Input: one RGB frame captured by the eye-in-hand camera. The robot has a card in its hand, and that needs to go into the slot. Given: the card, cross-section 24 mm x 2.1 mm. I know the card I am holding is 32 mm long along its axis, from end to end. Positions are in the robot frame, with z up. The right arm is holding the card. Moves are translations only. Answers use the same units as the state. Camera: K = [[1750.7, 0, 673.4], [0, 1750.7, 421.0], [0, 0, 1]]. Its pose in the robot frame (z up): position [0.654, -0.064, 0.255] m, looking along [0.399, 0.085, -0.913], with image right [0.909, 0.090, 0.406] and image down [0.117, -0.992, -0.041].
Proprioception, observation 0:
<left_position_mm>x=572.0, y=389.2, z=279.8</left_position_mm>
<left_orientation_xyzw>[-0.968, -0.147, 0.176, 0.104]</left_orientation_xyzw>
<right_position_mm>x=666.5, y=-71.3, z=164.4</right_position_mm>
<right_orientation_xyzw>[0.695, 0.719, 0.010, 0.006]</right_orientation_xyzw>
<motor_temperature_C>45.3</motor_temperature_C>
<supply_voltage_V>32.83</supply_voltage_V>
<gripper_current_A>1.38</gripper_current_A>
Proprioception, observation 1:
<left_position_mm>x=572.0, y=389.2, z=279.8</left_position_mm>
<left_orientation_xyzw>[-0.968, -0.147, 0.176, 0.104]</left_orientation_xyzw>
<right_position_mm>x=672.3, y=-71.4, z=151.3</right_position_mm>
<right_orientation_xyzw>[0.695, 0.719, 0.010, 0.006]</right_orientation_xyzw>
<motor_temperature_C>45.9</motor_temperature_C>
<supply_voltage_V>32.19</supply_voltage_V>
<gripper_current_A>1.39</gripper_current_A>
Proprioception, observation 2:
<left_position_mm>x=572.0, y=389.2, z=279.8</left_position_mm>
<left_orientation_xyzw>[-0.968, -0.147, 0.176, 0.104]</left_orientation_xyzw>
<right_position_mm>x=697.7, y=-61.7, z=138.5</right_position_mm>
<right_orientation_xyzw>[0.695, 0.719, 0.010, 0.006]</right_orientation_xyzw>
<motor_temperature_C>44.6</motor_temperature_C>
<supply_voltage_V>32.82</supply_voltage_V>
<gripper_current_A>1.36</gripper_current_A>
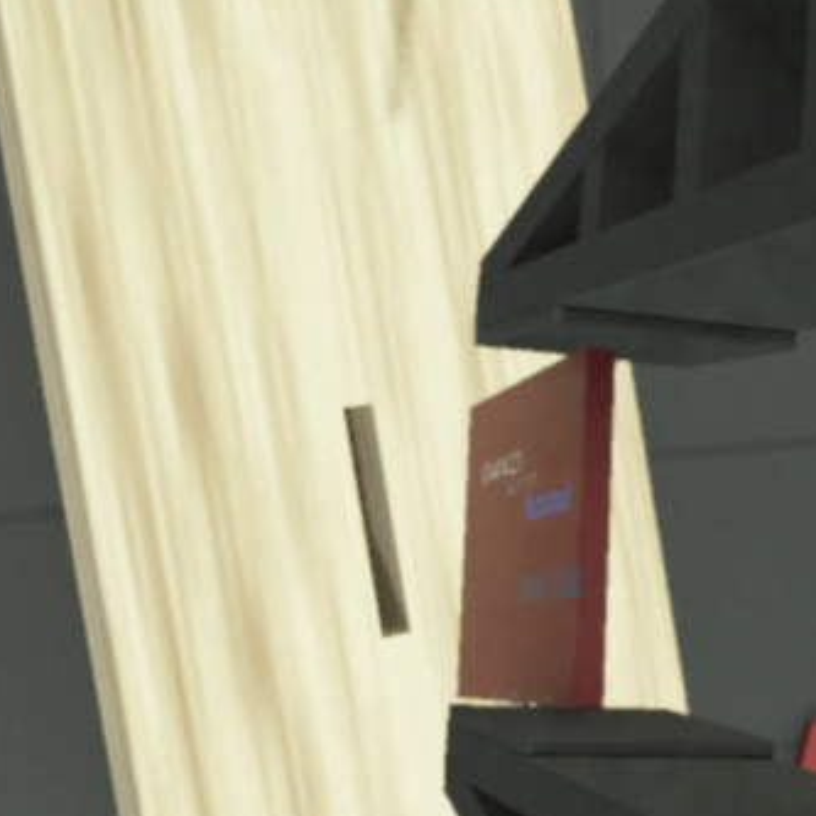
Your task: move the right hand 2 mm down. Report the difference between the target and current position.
x=0.0, y=0.0, z=-2.0
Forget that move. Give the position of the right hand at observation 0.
x=666.5, y=-71.3, z=164.4
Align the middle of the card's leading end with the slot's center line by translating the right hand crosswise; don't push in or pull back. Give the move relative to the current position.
x=3.2, y=2.4, z=0.0
